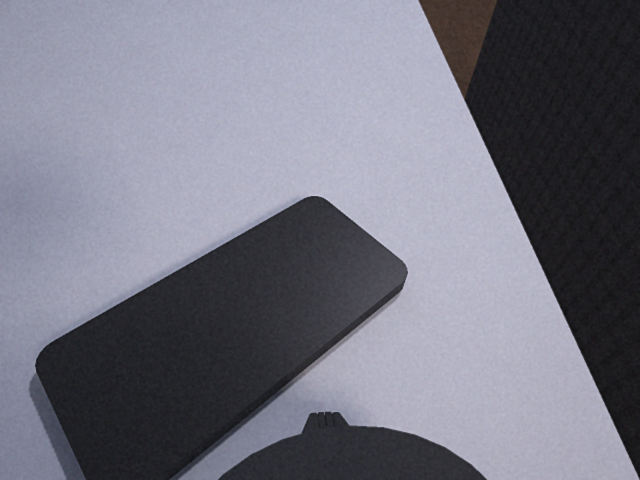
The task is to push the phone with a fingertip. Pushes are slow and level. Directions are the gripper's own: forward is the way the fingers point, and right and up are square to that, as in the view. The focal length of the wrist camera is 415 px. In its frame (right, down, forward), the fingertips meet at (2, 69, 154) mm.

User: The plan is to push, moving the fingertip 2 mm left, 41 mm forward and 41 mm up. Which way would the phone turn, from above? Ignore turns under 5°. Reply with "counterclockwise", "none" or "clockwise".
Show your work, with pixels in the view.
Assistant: The push goes from (324, 426) to (313, 294).
In the view, it goes mostly up.
The center of mass is at (241, 314).
The push's line passes right of the center of mass.
Pushing up, right of the center of mass, turns it counterclockwise.
Answer: counterclockwise
